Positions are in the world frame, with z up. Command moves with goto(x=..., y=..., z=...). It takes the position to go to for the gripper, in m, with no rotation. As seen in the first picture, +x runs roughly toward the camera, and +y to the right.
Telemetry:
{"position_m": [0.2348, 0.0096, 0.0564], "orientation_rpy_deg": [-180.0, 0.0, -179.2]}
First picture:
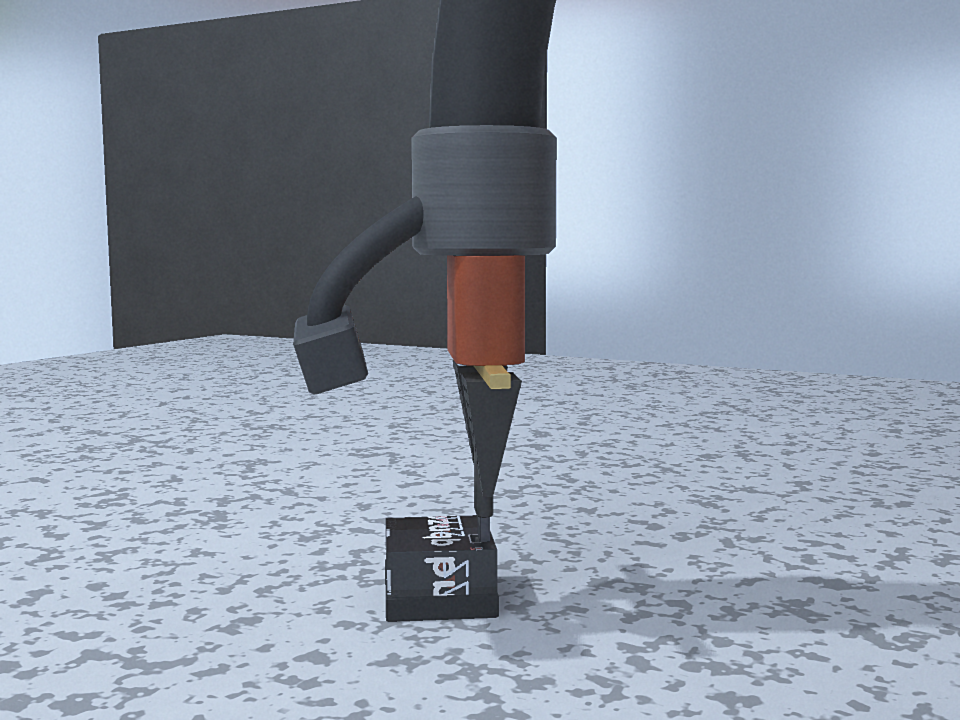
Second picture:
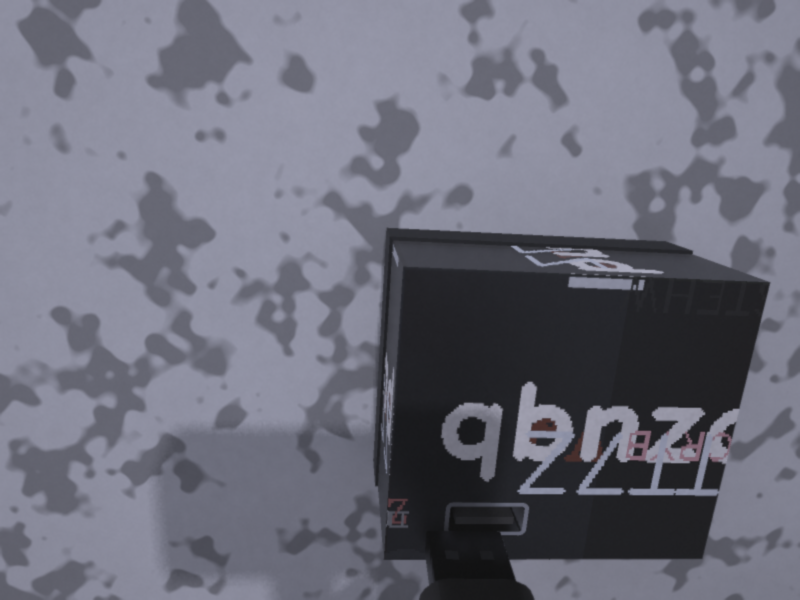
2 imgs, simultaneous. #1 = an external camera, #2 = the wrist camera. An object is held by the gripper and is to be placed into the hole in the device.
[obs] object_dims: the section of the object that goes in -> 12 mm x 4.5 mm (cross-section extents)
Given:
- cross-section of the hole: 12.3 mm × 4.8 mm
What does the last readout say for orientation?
[-180.0, 0.0, -179.2]

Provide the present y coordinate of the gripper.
0.0096
